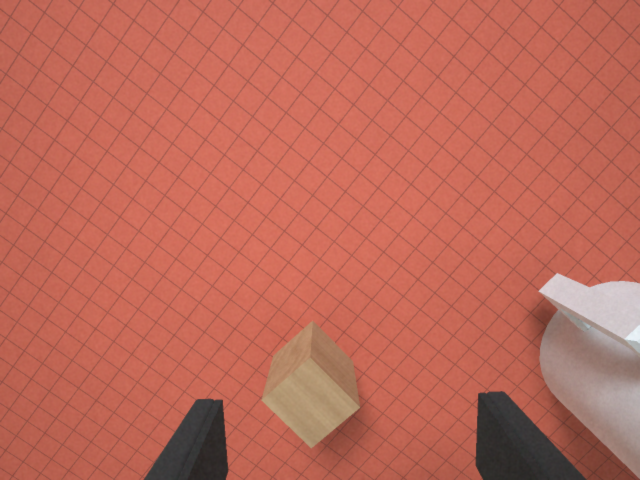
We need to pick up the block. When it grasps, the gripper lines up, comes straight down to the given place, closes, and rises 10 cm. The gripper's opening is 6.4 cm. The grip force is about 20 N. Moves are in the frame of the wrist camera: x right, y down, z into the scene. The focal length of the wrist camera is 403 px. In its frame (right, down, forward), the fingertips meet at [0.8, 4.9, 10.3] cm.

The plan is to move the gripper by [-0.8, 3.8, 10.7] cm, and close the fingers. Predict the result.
It slips out as the fingers close.

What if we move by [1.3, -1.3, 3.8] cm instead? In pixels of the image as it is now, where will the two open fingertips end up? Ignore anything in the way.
[287, 347] and [470, 342]
